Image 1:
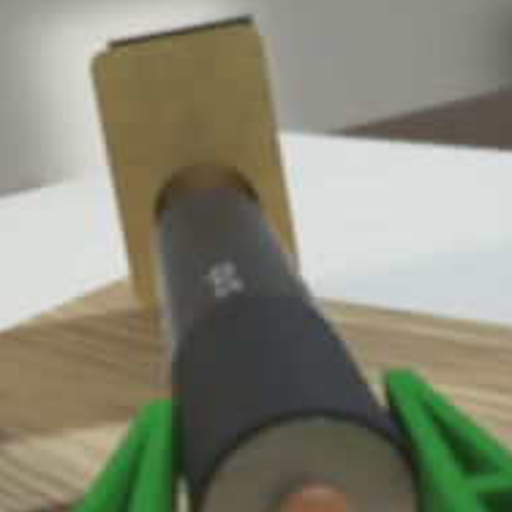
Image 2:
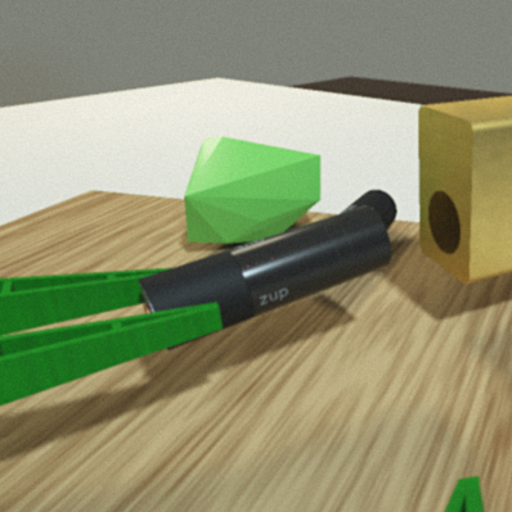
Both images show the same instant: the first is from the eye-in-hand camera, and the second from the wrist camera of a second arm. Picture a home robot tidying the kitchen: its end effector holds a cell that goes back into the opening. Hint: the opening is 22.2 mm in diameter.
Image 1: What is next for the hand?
Swing the cell's back end 6° to the left and 5° toward the top of the picture, pivoting on its tip. Move the cell 0.7 mm to the left and 0.6 mm toward the bottom of the picture. Then push it straight in.
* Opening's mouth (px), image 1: (207, 214)
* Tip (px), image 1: (212, 245)
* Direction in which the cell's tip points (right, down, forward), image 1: [-0.08, -0.21, 0.98]
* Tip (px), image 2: (375, 236)
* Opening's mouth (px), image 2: (443, 222)
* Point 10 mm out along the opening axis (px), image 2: (418, 228)
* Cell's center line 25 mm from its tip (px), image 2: (304, 261)
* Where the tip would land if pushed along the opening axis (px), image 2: (445, 222)
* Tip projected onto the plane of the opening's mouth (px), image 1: (211, 211)
